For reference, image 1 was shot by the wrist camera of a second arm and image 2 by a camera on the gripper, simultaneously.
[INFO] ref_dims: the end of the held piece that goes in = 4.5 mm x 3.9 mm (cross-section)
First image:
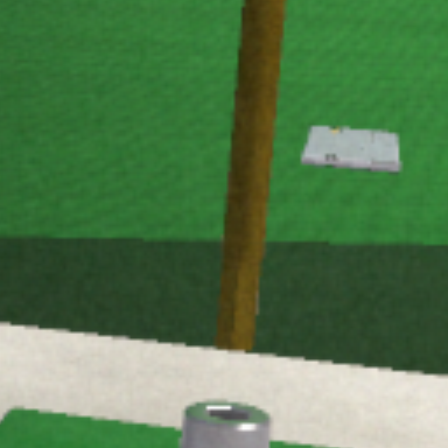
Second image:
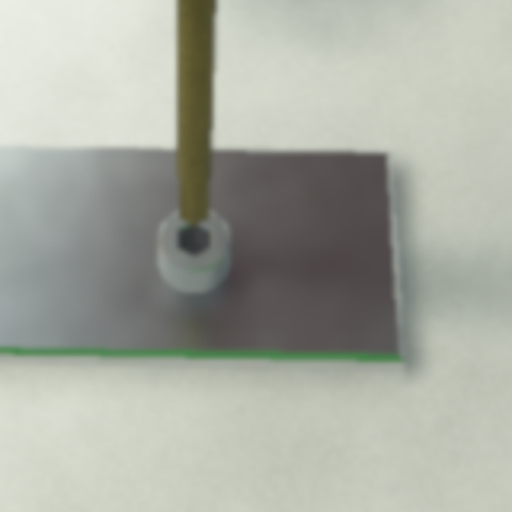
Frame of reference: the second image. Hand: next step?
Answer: It's lined up and straight, so guide it straight in.
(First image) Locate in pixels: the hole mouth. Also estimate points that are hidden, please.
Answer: (227, 412)
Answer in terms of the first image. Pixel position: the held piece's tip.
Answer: (234, 347)
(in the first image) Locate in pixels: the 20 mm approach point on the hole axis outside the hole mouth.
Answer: (243, 232)
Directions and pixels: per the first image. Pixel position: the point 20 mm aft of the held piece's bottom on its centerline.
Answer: (250, 165)
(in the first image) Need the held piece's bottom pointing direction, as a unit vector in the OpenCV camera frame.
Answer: [-0.07, 0.98, 0.17]
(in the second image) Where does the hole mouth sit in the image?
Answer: (194, 238)
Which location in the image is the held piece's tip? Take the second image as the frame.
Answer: (193, 211)
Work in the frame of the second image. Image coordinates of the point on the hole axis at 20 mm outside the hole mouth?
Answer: (195, 162)
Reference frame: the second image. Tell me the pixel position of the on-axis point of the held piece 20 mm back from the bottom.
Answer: (194, 131)
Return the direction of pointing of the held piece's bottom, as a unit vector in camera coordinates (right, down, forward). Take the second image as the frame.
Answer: [0.02, 0.59, 0.81]
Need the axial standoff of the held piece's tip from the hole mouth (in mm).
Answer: 7.3 mm
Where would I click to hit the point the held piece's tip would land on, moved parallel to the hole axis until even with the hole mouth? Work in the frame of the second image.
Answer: (193, 238)
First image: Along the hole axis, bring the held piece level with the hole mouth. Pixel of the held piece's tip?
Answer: (228, 413)
